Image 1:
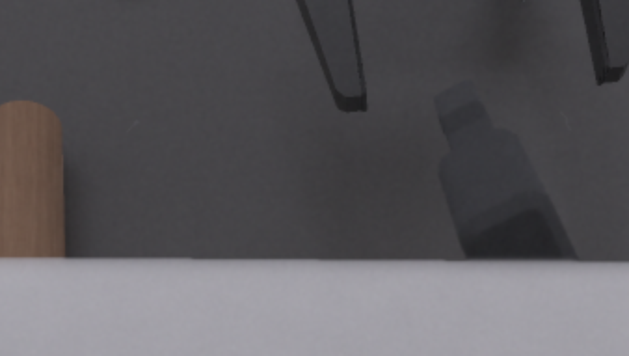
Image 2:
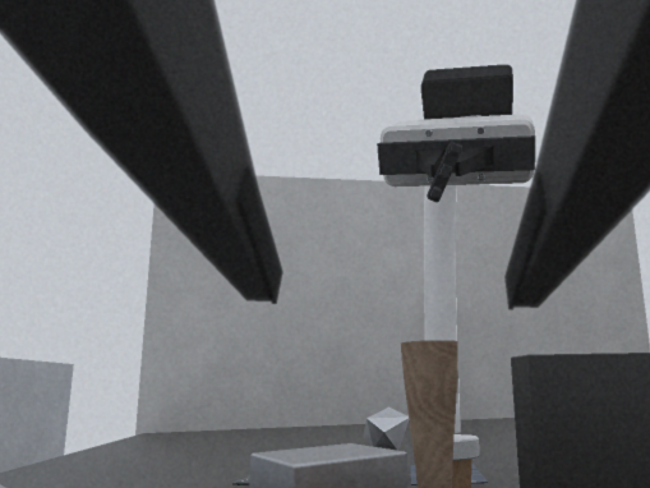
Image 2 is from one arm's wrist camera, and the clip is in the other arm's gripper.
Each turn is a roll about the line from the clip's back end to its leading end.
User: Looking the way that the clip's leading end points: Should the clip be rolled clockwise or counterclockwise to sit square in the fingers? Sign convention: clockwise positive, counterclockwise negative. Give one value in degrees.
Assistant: 25.0

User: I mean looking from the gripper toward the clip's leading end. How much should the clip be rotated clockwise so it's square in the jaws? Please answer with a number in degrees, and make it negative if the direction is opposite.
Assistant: 25.0

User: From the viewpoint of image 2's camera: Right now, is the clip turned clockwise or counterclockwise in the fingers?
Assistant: Clockwise

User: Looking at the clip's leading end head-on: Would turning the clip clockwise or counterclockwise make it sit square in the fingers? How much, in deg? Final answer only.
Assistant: Counterclockwise, 25.0°
